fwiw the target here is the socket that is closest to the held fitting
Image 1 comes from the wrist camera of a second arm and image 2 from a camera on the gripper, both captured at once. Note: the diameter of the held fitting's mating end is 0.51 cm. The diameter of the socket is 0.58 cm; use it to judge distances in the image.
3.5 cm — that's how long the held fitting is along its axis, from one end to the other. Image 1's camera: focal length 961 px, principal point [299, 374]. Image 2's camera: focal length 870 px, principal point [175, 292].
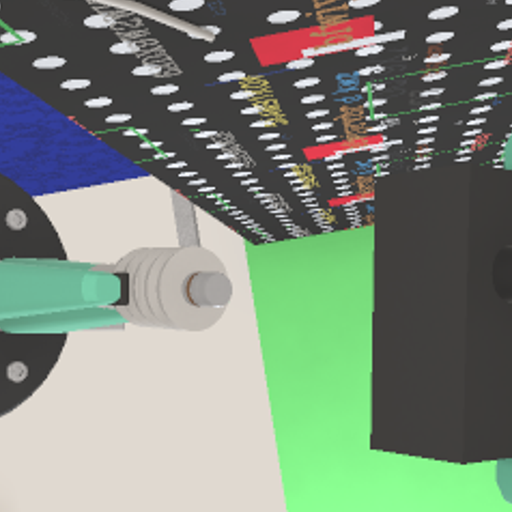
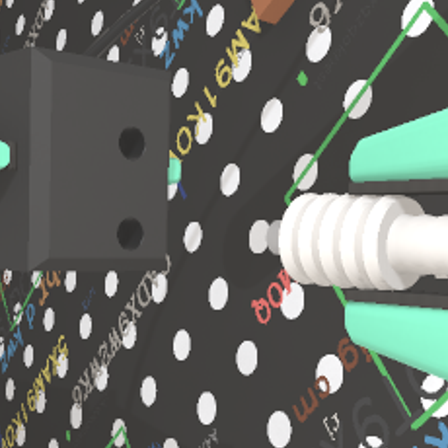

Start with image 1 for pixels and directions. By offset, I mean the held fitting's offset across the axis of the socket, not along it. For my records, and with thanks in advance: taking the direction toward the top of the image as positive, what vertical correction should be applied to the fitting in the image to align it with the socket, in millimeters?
+1.1 mm
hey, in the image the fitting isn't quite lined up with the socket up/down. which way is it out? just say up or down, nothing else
down
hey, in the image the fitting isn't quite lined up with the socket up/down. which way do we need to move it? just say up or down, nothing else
up
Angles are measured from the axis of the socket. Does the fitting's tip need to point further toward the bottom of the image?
No
